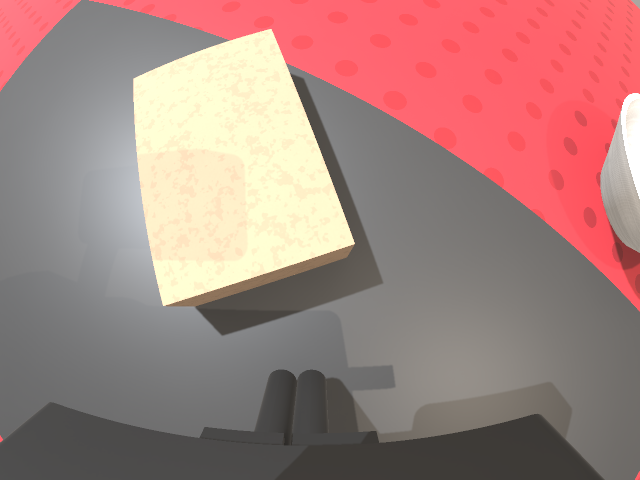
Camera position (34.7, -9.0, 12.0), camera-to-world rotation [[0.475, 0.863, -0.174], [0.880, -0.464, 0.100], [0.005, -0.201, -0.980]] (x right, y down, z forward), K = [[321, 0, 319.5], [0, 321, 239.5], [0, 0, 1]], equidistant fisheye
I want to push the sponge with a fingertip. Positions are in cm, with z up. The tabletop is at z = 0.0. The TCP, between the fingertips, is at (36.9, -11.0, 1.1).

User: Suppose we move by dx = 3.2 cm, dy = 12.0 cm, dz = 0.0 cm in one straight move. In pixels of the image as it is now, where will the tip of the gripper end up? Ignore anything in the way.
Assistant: (577, 290)

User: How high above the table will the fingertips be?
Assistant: 1.1 cm

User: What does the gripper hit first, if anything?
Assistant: Nothing
